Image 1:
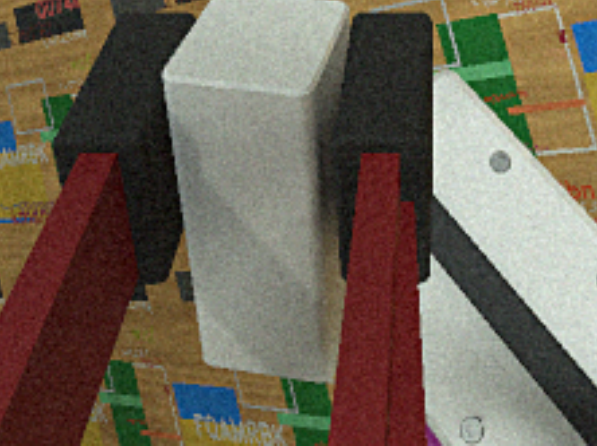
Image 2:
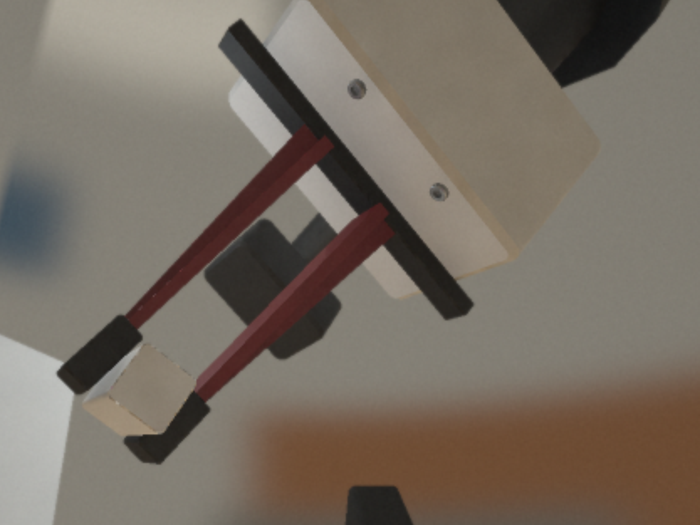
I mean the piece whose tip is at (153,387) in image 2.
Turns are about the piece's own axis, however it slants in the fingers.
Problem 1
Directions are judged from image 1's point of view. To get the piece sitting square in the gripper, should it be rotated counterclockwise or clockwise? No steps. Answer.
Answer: Counterclockwise

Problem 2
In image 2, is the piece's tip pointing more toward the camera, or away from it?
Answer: Toward
